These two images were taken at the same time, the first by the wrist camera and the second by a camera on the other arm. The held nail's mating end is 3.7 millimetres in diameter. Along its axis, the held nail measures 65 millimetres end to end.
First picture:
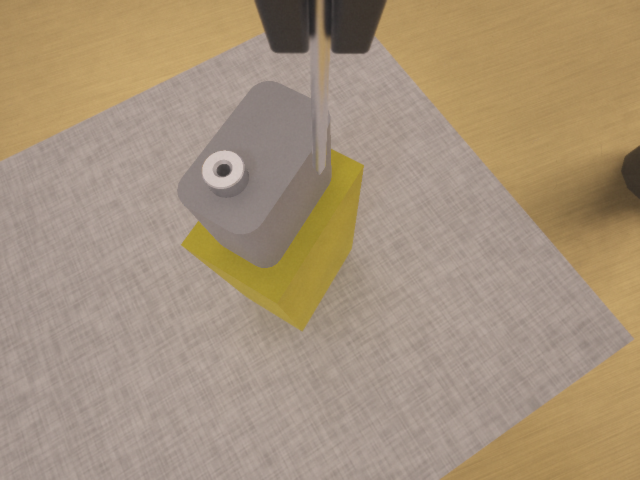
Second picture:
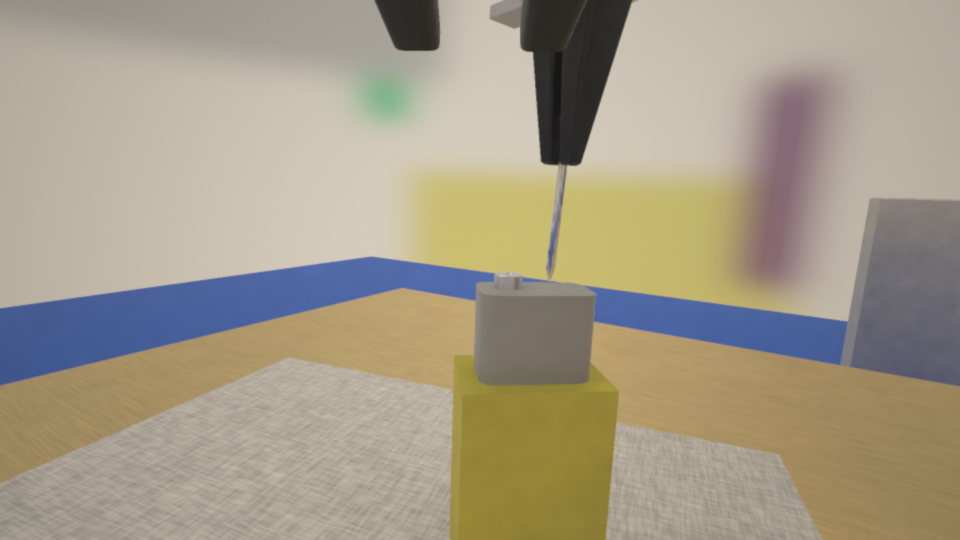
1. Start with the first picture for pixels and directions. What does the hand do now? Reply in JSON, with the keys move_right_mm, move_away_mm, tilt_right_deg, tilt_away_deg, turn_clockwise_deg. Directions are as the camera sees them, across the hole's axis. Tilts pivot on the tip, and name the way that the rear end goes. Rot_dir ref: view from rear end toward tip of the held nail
{"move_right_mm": -26.4, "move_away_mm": 12.5, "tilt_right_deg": -3, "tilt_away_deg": -1, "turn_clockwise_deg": 0}
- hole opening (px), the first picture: [222, 168]
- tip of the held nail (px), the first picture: [319, 174]
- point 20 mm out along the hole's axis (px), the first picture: [200, 129]
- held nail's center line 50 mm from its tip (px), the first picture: [320, 23]
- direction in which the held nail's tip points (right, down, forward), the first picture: [-0.01, 0.35, 0.94]
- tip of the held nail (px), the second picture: [549, 282]
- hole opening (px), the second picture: [508, 273]
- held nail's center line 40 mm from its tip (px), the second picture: [560, 184]
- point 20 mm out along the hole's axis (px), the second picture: [510, 231]
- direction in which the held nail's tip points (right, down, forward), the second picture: [-0.09, 0.98, 0.18]
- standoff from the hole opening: 0.0016 m
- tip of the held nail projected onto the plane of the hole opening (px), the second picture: [548, 285]
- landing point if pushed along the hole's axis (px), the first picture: [319, 177]
